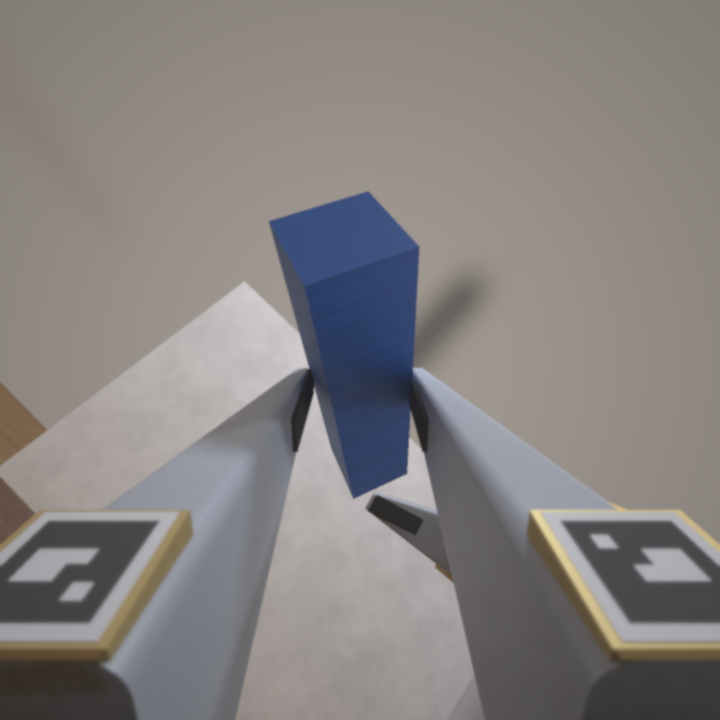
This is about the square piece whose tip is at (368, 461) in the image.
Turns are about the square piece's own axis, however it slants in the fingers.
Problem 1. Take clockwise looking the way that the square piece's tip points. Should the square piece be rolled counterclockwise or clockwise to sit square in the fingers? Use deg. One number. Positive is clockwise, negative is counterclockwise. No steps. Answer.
+24
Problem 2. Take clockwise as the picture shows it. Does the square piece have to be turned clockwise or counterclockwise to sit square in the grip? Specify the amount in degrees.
Clockwise, 24°
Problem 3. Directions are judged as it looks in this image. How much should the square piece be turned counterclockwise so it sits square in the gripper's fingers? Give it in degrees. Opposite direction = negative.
-24
